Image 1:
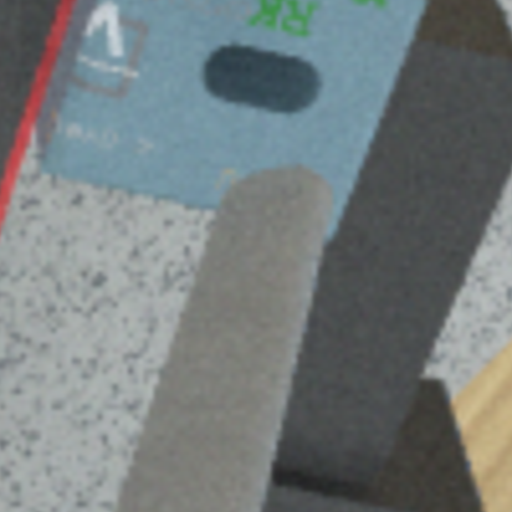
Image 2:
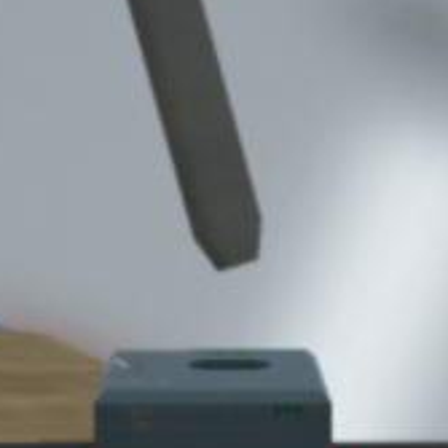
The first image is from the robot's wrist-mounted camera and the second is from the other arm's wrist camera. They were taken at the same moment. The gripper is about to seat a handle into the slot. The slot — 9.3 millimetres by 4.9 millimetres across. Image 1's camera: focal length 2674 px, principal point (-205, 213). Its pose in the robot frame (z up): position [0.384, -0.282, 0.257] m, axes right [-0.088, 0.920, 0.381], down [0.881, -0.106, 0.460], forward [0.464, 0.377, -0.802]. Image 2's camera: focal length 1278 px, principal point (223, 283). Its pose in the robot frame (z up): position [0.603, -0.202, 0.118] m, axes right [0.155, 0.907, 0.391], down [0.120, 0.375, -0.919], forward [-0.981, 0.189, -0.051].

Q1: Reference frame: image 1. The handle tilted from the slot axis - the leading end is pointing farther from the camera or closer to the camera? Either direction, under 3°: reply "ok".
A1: Farther

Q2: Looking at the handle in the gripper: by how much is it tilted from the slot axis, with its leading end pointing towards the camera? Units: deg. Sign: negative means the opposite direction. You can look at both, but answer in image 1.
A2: -12.0

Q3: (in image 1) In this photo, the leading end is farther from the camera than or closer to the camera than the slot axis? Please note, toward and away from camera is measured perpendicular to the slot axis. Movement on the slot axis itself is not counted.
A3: Farther

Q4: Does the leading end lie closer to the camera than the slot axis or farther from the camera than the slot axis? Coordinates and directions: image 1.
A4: Farther

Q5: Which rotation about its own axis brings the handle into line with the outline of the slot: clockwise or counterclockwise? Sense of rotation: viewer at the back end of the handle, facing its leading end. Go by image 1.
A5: Clockwise

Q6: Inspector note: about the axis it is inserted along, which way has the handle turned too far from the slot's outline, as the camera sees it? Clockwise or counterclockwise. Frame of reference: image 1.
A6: counterclockwise

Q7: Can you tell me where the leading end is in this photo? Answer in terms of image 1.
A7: (282, 181)

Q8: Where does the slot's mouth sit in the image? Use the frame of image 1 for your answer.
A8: (261, 79)

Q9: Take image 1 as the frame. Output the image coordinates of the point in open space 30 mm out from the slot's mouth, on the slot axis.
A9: (318, 286)

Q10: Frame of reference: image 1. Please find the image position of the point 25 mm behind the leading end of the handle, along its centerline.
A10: (243, 317)

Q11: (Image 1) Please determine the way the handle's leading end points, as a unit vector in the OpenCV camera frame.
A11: [0.26, -0.36, 0.89]

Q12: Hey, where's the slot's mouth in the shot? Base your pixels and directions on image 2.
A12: (229, 364)

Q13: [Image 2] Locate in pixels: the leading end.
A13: (238, 265)

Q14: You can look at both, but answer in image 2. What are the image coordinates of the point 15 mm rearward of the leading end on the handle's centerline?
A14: (200, 128)

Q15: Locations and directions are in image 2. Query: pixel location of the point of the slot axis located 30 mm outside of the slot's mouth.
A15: (229, 88)

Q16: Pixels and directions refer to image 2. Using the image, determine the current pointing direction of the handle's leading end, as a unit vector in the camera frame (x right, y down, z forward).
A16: [0.27, 0.96, 0.08]

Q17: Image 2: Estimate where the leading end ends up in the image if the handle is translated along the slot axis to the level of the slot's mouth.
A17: (238, 369)

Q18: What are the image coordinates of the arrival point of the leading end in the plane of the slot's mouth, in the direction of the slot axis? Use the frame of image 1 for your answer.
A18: (262, 108)

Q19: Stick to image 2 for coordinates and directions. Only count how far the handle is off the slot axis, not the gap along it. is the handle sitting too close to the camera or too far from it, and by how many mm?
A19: too close to the camera, 2.4 mm

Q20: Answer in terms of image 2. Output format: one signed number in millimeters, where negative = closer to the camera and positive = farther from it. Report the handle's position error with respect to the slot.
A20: -2.4
